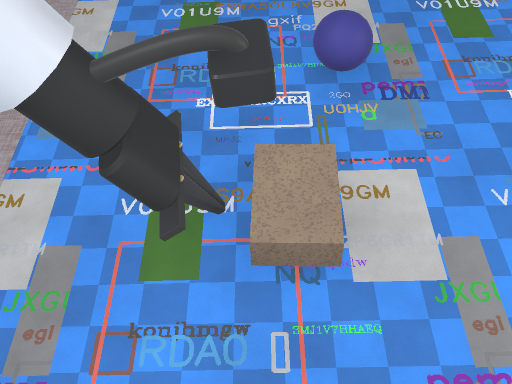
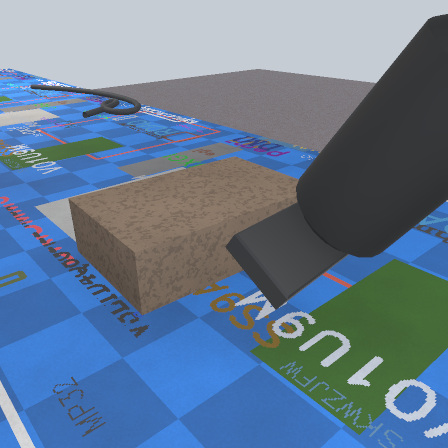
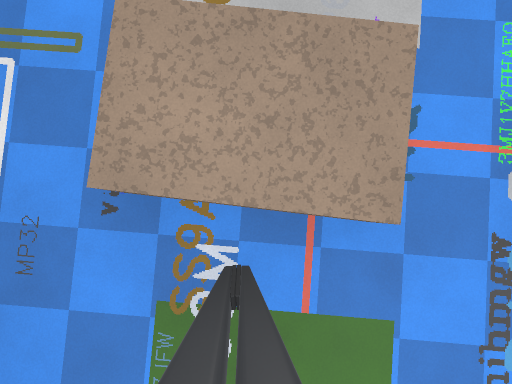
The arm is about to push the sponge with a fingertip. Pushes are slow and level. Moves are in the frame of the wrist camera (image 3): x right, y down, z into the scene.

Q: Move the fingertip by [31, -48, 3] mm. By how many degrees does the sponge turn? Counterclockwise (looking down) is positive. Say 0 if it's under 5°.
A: 27
